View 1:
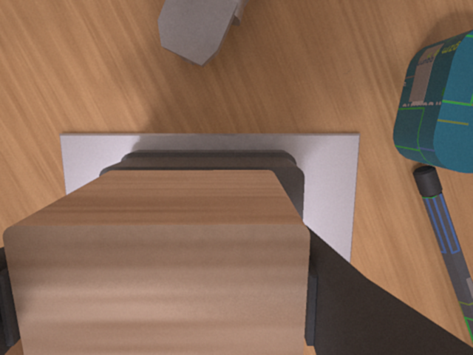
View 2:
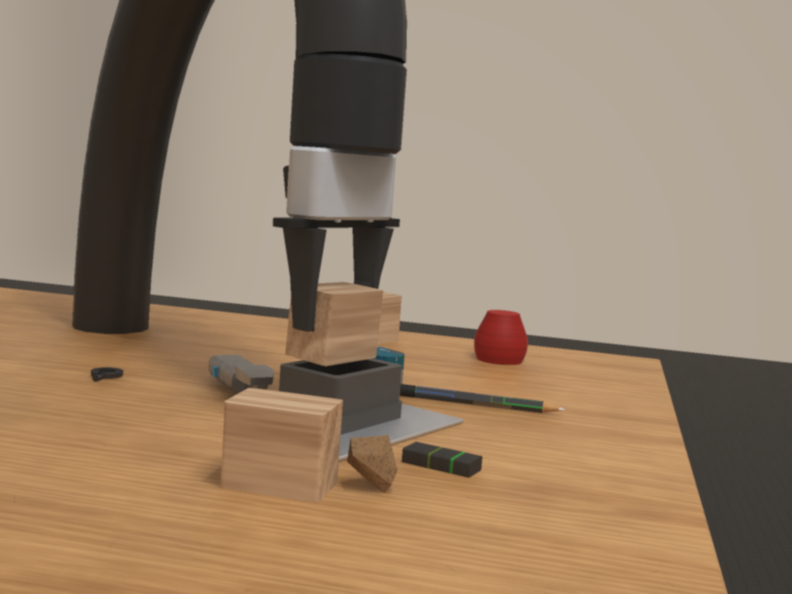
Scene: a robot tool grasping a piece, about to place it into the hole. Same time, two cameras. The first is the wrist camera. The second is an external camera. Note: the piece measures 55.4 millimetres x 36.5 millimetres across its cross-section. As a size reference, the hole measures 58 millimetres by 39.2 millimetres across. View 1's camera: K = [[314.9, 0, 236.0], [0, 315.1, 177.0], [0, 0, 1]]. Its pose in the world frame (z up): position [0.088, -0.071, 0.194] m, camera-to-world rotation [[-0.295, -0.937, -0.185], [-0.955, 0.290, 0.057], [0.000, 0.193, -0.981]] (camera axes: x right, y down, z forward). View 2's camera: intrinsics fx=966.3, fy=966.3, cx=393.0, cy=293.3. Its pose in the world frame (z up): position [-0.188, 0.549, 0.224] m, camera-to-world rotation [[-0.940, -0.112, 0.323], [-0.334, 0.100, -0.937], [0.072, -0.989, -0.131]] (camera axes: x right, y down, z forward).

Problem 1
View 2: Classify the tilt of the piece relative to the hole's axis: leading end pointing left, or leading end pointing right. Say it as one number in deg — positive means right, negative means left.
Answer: -2
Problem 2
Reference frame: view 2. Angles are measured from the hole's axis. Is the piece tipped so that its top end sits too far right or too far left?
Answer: right
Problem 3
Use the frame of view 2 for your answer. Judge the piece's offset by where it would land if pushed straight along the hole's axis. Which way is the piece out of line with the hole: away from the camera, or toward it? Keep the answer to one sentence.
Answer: It is out of line away from the camera.
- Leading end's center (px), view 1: (192, 223)
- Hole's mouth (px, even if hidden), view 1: (203, 238)
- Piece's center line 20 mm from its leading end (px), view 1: (183, 250)
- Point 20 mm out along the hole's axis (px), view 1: (196, 264)
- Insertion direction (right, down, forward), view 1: [0.00, -0.19, 0.98]
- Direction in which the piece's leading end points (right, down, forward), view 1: [-0.01, -0.23, 0.97]
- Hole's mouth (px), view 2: (342, 364)
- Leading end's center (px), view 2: (331, 355)
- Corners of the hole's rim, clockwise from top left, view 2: (291, 365), (347, 355), (391, 364), (336, 375)
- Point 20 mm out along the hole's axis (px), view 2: (344, 335)
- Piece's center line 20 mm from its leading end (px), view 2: (334, 327)
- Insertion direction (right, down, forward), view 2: [-0.07, 0.99, 0.13]
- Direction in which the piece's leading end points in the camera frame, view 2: [-0.11, 0.98, 0.14]
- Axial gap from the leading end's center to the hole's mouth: 5.3 mm
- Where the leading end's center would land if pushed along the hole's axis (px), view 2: (330, 363)
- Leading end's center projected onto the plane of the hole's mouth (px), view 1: (194, 218)
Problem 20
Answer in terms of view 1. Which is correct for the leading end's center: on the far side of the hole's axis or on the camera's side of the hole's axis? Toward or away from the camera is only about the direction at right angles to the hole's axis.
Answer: Camera's side
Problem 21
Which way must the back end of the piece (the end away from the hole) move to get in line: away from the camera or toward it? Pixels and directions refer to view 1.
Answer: Toward it
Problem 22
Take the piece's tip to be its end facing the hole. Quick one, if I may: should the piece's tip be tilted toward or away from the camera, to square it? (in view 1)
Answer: Away
